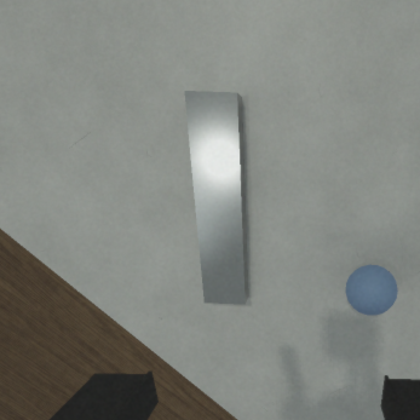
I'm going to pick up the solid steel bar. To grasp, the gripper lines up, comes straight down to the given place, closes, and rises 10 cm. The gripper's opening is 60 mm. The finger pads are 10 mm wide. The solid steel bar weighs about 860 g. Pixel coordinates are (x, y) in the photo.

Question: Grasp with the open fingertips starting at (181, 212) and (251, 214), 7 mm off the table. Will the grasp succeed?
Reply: Yes.
